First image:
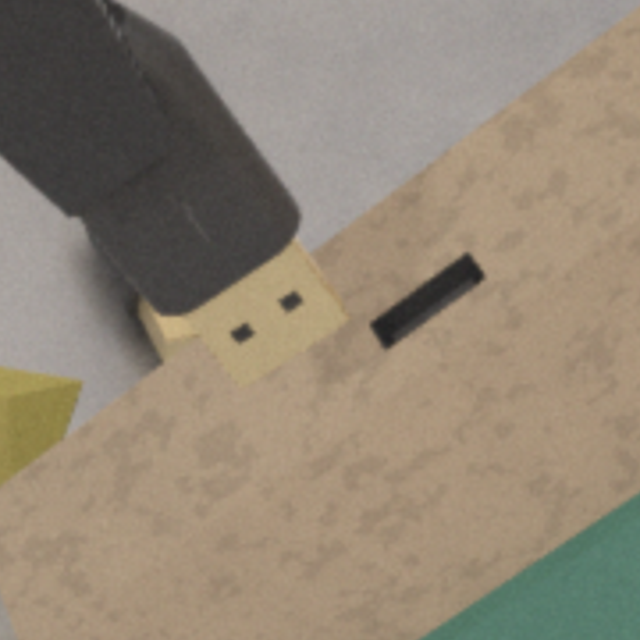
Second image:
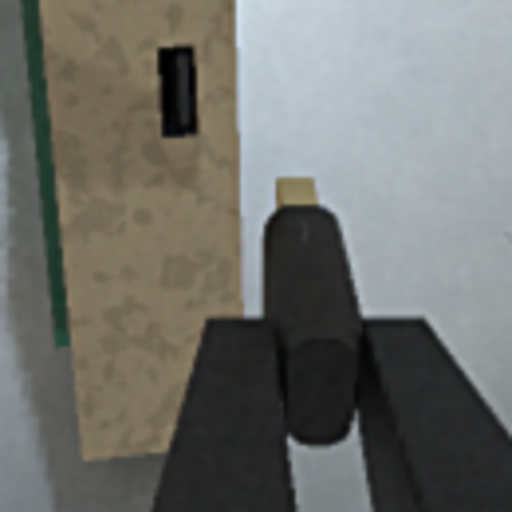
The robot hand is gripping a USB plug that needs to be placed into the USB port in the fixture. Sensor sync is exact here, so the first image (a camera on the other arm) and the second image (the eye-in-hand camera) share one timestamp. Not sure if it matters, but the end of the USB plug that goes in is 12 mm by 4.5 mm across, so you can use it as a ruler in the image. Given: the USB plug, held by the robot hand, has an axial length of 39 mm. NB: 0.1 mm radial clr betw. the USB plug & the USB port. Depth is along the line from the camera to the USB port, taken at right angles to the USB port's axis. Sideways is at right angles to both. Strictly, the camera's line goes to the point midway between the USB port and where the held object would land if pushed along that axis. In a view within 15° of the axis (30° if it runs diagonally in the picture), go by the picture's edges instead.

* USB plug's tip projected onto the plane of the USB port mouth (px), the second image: (266, 164)
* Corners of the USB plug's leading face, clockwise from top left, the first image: (231, 364), (339, 294), (352, 321), (242, 391)
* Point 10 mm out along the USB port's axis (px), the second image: (188, 122)
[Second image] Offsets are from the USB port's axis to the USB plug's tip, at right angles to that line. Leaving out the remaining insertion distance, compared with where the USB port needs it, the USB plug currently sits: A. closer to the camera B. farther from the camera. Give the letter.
B
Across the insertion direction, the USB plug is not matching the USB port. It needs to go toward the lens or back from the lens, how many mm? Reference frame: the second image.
Toward the lens, 14.0 mm.
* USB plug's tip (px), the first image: (290, 343)
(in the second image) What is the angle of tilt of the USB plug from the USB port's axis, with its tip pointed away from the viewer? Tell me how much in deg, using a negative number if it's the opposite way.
5
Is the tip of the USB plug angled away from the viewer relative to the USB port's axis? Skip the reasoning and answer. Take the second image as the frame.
Yes
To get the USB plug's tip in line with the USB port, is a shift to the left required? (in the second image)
Yes
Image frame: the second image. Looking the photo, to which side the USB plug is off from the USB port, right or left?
Right
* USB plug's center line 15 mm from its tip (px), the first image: (210, 237)
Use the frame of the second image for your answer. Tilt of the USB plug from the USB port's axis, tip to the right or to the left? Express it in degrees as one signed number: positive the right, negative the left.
6
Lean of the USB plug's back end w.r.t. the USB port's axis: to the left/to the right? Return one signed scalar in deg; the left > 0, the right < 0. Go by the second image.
6
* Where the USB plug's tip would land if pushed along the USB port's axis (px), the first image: (376, 436)
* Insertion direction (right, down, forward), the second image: [-0.13, -0.45, 0.88]
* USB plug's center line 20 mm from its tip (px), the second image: (305, 300)
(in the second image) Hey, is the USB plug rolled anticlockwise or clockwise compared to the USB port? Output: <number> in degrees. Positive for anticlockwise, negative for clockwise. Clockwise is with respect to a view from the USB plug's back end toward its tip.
-2
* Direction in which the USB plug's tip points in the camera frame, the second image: [0.00, -0.41, 0.91]
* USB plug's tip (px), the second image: (293, 223)
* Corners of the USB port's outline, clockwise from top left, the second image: (157, 47), (195, 44), (198, 135), (161, 138)
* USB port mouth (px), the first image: (426, 301)
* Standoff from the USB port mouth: 17.5 mm
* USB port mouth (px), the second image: (178, 92)
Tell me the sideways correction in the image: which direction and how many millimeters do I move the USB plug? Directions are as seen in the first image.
Right, 12.3 mm
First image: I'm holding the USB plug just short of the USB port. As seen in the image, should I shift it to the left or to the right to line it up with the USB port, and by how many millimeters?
To the right, 12.3 mm
